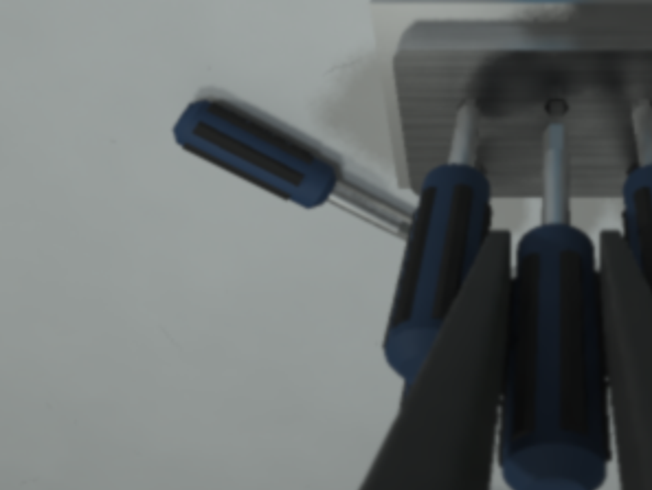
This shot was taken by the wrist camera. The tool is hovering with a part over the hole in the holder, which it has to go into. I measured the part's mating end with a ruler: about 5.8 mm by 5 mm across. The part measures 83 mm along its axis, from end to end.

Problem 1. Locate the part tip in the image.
(556, 131)

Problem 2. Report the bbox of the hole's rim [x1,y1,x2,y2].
[544, 98, 568, 116]

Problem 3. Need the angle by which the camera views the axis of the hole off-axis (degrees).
35 degrees

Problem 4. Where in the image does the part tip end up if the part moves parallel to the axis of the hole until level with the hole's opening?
(556, 94)

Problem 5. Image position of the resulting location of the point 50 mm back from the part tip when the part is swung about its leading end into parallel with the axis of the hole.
(556, 303)

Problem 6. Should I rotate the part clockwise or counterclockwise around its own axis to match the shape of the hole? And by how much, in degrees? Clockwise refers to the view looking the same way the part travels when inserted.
Hard to tell from this view: probably between 23 degrees clockwise and 5 degrees counterclockwise. A closer look or another angle would help.

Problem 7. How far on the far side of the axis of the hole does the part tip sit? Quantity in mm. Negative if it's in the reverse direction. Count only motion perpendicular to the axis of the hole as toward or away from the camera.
-4

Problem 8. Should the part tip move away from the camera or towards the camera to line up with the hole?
away

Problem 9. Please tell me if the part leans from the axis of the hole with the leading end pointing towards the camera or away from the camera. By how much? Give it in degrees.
0 degrees
